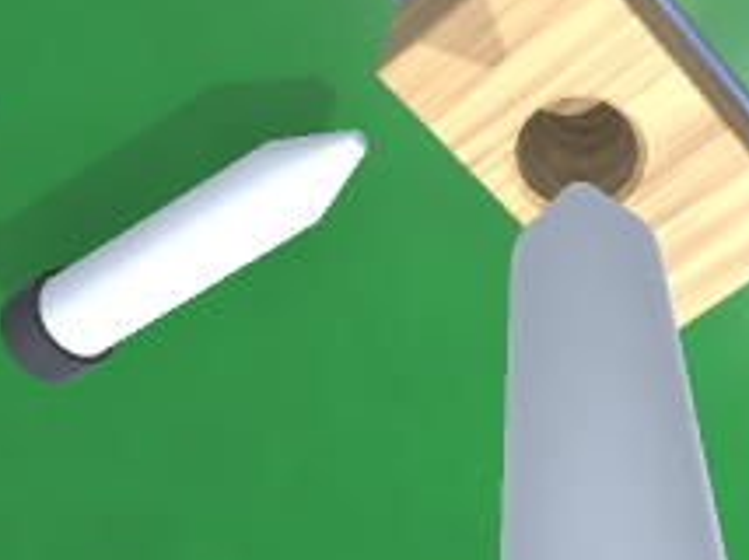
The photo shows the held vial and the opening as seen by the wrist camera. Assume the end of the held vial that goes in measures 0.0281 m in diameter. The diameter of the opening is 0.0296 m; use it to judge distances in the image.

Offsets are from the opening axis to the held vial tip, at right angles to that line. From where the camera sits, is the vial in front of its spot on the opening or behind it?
in front

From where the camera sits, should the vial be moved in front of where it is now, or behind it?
behind

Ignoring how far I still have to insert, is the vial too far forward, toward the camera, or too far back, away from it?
It's too far forward.
